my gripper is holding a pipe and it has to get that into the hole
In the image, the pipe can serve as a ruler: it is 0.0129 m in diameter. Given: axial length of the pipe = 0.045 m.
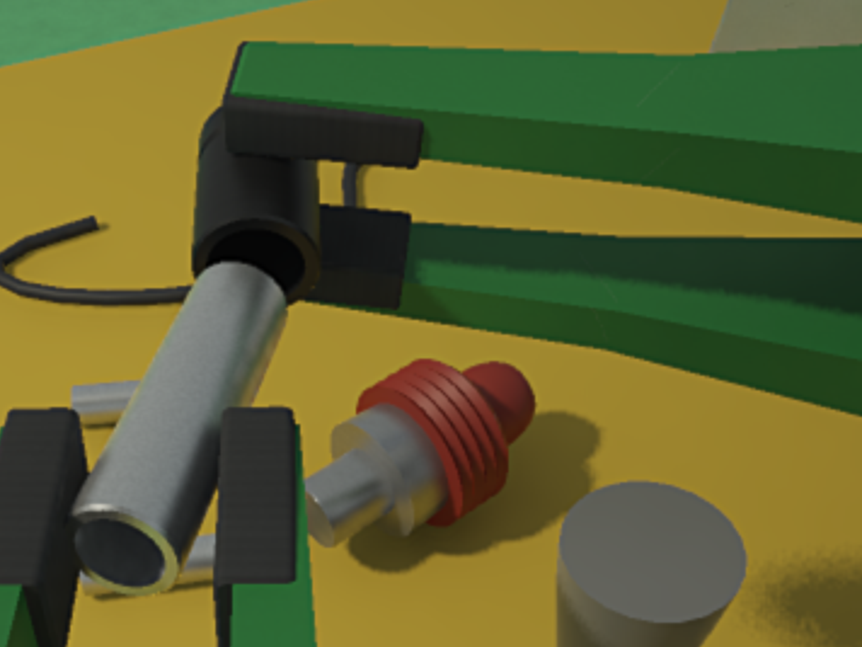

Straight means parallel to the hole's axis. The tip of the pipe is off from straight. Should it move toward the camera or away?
toward

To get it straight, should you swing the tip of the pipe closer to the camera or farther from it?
closer

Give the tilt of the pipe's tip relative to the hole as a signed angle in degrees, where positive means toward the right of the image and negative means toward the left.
+14.1°

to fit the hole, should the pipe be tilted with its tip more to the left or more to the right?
left

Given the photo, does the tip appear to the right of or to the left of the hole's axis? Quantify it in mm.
left, 2 mm

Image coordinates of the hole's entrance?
[255, 268]

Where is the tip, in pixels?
[239, 307]

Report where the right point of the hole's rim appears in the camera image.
[305, 269]

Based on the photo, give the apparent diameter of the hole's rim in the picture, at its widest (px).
99 px

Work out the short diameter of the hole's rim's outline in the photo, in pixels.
75 px

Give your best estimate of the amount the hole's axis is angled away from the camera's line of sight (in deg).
43.0°

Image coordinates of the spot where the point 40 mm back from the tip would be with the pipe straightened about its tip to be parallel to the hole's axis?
[230, 573]

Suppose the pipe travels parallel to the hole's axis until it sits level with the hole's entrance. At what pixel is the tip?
[240, 269]
